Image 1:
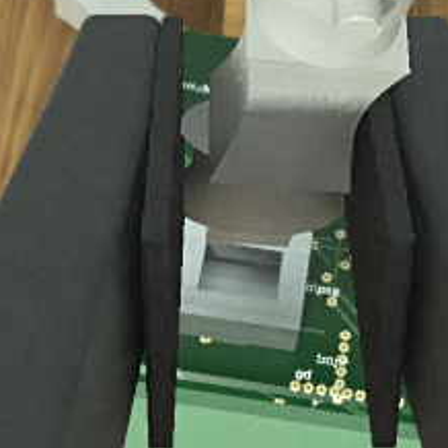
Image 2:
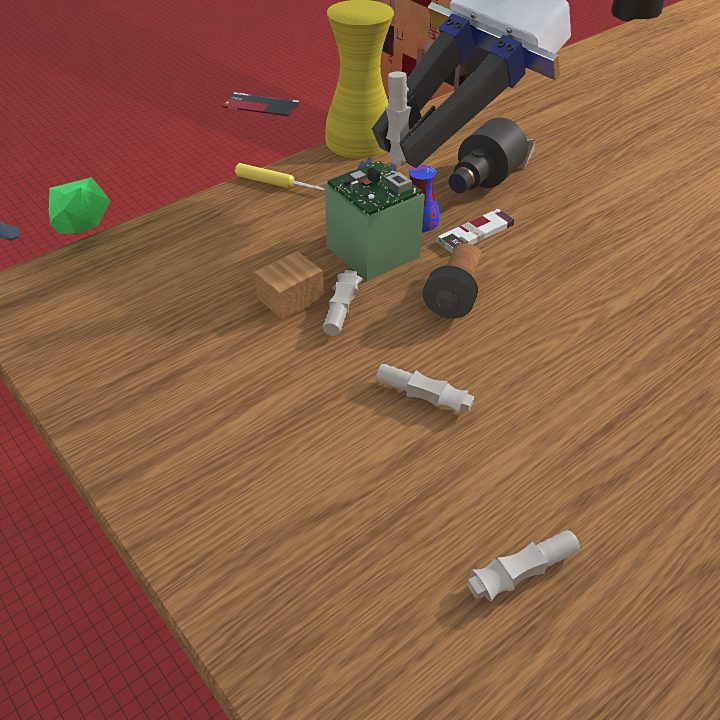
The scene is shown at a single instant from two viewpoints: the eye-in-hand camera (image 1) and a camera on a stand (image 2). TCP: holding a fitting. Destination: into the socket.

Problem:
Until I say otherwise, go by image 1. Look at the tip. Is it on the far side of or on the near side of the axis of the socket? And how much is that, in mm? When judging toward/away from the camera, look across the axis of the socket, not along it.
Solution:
0 mm
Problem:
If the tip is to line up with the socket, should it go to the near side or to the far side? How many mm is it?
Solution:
0 mm
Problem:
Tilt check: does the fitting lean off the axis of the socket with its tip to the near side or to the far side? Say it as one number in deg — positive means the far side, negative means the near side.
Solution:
0.4
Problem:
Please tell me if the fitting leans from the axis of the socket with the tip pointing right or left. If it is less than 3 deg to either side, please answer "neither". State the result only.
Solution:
left
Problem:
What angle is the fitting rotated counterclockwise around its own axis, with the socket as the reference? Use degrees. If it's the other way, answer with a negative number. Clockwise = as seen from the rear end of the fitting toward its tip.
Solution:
8.5
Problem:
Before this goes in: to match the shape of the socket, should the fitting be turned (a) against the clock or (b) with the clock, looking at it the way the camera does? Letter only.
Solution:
b
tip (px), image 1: (246, 220)
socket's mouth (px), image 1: (240, 270)
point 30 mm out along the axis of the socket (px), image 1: (256, 147)
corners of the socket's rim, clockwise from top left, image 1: (206, 239), (283, 251), (276, 301), (197, 289)
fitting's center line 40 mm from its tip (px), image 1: (318, 27)
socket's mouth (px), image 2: (398, 179)
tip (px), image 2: (399, 163)
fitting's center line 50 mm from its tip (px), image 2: (397, 98)
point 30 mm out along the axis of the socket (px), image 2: (400, 143)
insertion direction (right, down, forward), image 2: [0.00, 0.71, 0.71]
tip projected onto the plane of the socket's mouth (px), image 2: (398, 179)
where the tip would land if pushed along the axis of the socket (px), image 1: (240, 270)
